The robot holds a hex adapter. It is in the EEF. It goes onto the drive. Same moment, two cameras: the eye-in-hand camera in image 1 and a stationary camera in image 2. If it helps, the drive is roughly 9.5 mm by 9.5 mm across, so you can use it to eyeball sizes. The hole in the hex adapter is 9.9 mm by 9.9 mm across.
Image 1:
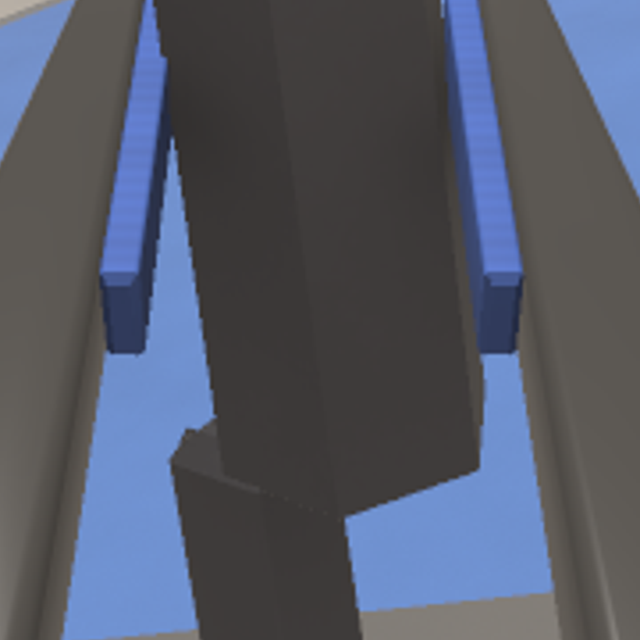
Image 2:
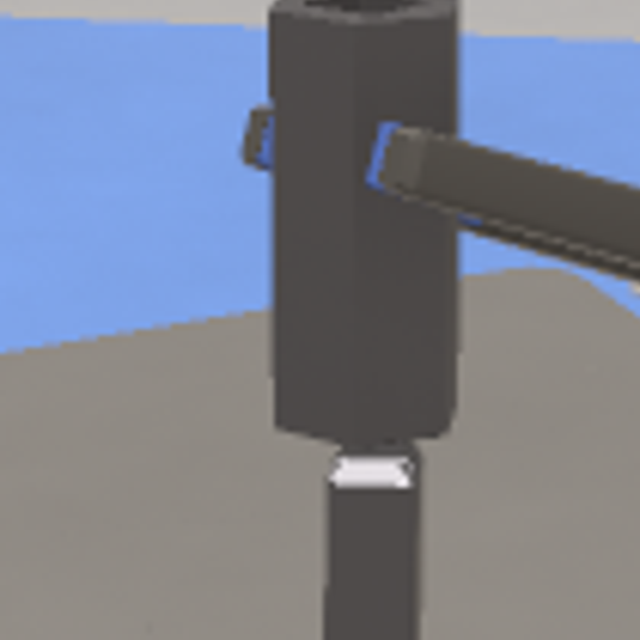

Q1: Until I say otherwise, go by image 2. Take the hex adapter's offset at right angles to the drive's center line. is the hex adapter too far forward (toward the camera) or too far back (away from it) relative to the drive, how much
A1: too far back, 9.7 mm

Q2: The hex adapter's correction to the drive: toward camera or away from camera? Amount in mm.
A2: Toward camera, 9.7 mm.

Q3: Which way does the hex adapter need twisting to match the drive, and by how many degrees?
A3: Counterclockwise, 31°

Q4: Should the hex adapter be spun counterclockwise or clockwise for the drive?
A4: Counterclockwise

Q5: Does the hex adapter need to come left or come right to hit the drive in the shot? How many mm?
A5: Right, 1.0 mm
